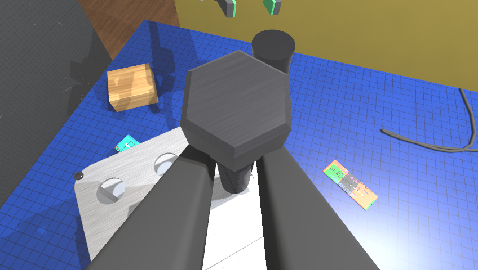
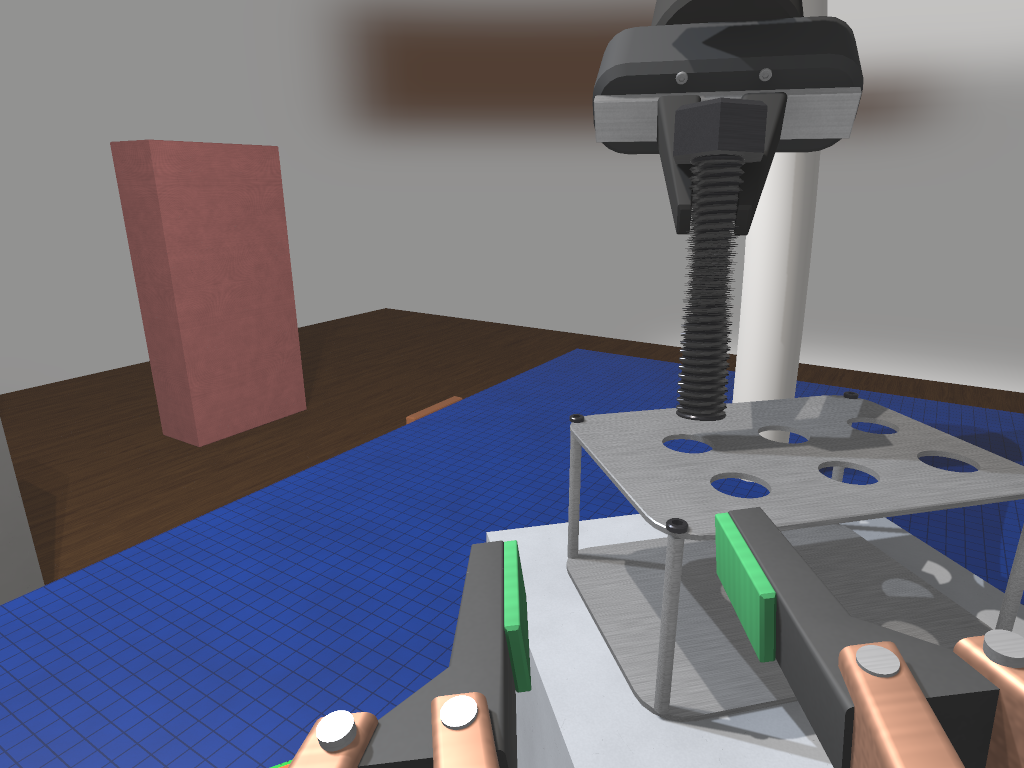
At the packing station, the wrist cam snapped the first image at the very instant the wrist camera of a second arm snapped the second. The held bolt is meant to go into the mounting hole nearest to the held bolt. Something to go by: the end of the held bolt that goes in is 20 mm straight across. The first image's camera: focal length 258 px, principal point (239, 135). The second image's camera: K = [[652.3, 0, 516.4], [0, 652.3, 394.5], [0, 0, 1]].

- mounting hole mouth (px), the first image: (240, 181)
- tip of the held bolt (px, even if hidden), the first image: (235, 180)
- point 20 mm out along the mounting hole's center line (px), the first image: (240, 171)
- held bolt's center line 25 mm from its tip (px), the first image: (235, 171)
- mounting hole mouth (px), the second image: (687, 443)
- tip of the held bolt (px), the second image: (700, 415)
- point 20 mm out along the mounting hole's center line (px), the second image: (691, 396)
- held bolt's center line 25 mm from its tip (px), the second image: (704, 353)
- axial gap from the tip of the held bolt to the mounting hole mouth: 0.011 m
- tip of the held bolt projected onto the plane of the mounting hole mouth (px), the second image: (698, 441)
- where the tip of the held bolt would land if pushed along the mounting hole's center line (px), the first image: (235, 185)

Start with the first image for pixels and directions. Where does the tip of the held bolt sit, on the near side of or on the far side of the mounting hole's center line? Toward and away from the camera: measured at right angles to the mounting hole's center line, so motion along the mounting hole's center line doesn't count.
near side

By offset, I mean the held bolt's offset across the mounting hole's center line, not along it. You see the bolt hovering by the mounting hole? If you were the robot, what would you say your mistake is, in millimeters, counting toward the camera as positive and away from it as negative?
+3 mm

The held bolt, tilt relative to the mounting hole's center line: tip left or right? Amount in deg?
1° left

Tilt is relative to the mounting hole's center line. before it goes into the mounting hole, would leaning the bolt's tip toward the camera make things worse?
no

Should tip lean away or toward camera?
toward
